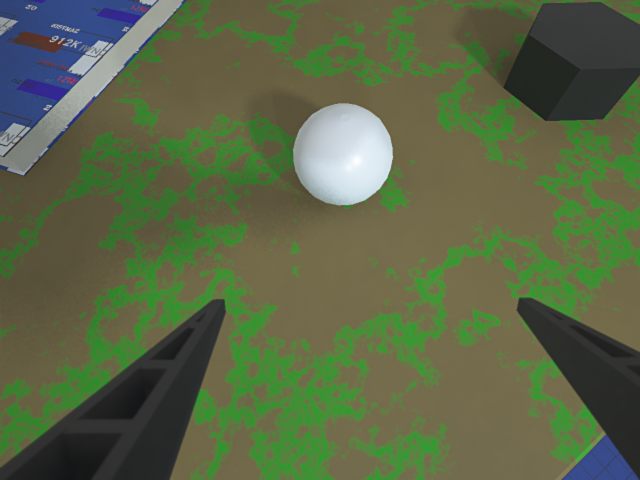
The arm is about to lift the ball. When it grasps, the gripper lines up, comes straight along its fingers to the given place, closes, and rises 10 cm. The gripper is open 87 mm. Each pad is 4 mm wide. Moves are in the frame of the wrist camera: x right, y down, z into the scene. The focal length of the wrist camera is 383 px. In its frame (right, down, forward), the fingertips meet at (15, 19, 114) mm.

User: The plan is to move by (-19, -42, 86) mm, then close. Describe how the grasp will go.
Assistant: A finger catches its edge, and pushes it aside.

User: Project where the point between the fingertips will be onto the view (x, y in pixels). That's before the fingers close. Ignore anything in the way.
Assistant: (313, 195)
